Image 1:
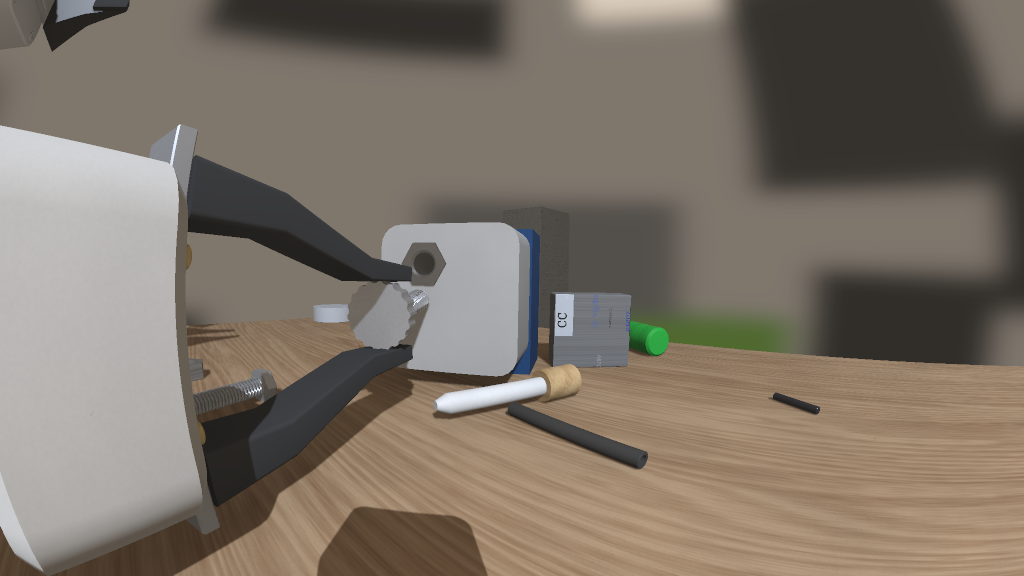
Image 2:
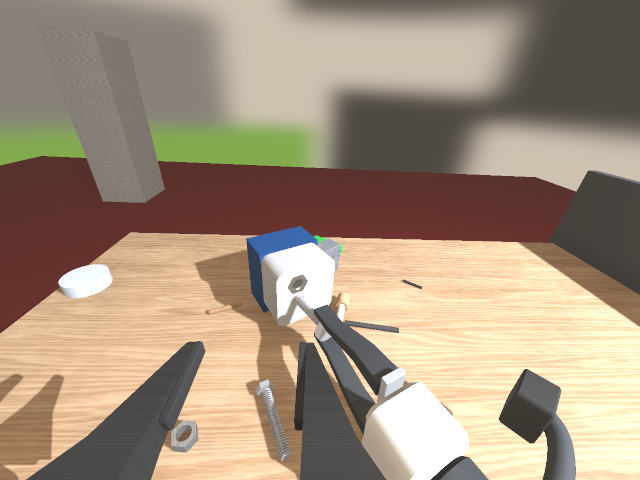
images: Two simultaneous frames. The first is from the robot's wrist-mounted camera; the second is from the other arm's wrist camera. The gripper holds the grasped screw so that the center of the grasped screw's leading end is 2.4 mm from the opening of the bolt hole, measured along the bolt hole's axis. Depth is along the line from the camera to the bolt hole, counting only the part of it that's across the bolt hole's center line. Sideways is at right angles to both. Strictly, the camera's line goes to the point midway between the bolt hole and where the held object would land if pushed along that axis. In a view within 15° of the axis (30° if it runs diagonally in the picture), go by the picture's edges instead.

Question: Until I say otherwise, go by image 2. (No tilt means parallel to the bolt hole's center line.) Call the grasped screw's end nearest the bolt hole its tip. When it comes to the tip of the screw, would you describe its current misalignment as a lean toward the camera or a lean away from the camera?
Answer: Toward

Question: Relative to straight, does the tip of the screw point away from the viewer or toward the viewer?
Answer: toward

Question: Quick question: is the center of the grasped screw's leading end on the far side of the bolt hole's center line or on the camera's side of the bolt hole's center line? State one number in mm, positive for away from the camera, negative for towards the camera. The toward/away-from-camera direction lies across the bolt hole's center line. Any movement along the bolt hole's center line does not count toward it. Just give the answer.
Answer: 17

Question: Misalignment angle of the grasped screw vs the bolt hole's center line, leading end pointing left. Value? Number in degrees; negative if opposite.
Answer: 4.2

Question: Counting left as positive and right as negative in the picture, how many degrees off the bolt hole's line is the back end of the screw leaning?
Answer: -4.2°

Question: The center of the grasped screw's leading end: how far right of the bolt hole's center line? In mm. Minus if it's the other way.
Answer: -11

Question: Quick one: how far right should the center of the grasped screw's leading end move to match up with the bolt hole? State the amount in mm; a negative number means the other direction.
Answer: 11

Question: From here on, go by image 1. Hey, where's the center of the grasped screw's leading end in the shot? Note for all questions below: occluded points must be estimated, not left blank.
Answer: x=419, y=299

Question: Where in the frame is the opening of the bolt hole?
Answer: x=423, y=263

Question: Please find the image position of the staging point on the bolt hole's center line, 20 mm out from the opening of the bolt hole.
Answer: x=407, y=262

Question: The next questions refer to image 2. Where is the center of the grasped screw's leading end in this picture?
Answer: x=298, y=298

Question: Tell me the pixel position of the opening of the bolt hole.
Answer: x=298, y=284

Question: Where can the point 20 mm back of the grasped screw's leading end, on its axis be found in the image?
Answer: x=308, y=308

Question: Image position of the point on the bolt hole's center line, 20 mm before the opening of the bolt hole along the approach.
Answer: x=306, y=294

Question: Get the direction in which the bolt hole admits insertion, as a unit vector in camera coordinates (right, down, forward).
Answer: [-0.54, -0.44, 0.72]

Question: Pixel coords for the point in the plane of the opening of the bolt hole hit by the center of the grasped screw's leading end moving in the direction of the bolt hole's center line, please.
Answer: x=297, y=297

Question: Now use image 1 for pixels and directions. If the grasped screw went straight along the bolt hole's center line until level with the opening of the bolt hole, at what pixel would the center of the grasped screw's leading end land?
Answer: x=421, y=299

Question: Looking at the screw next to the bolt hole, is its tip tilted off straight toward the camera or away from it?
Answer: Its tip is tilted off away from the camera.

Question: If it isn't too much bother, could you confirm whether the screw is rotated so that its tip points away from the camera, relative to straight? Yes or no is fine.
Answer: Yes

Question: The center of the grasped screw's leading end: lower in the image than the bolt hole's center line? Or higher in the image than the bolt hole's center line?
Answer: Lower

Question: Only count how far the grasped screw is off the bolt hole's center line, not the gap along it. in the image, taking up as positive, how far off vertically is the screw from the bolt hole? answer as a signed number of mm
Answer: -20 mm
